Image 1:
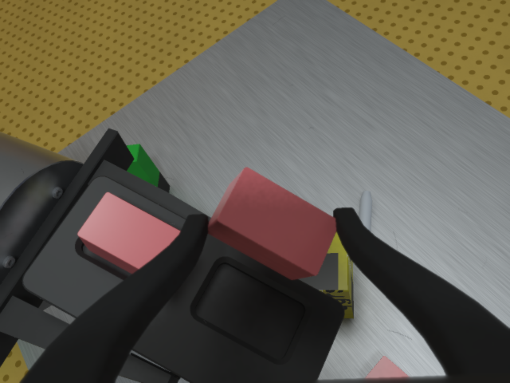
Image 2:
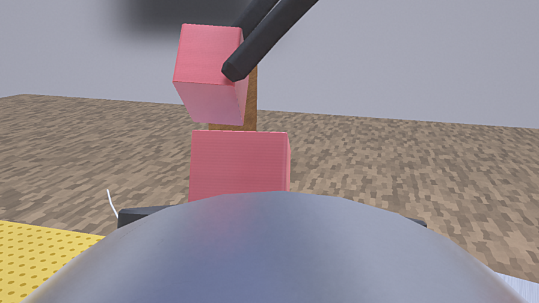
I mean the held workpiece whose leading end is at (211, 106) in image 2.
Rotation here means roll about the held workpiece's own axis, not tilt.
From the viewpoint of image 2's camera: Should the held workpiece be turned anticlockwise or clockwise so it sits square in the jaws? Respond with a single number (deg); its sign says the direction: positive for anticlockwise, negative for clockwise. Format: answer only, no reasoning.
-29.0
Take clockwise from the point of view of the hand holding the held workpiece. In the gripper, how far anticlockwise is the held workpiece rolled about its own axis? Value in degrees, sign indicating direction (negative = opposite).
-29.0
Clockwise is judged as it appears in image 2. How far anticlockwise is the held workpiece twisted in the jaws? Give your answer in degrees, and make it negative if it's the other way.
29.0
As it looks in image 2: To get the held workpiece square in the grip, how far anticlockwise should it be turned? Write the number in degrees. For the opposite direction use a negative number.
-29.0
